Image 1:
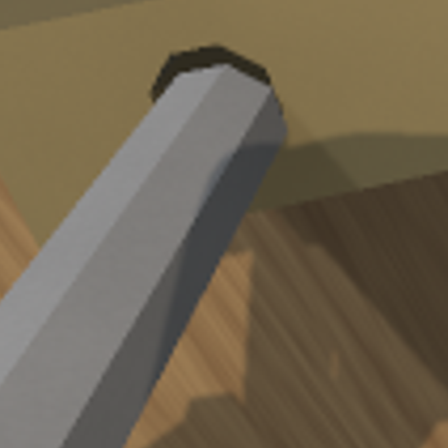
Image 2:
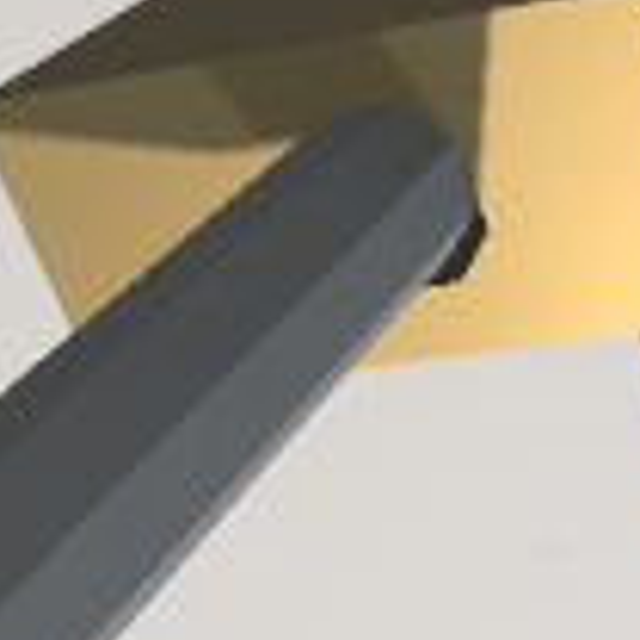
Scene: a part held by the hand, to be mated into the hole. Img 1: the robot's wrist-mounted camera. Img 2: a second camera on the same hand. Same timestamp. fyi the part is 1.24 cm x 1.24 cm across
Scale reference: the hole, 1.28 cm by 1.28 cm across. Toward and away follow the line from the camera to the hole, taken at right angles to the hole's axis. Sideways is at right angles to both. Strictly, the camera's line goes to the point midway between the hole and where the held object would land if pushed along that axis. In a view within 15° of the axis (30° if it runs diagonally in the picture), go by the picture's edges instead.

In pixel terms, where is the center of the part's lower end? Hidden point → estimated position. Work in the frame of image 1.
[224, 121]

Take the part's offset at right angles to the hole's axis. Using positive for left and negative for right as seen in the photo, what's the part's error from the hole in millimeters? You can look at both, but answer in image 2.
+2 mm

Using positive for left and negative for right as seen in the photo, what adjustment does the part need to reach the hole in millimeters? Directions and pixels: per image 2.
-2 mm

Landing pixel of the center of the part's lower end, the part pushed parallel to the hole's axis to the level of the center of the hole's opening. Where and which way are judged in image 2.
[391, 185]

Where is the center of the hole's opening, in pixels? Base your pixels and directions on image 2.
[401, 211]

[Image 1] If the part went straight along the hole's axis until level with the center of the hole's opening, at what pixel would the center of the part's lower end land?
[224, 120]

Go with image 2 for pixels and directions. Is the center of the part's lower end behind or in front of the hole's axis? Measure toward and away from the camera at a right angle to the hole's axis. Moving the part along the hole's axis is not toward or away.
In front

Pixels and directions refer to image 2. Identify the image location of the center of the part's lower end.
[391, 185]

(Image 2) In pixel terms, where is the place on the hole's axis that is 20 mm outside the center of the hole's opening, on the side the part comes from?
[281, 335]

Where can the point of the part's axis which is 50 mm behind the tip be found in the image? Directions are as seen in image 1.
[56, 382]

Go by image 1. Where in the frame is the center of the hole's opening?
[217, 103]

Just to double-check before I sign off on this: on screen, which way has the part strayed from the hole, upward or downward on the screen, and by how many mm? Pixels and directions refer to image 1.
Downward, 2 mm

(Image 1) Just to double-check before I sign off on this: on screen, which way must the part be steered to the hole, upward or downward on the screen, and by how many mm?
Upward, 2 mm
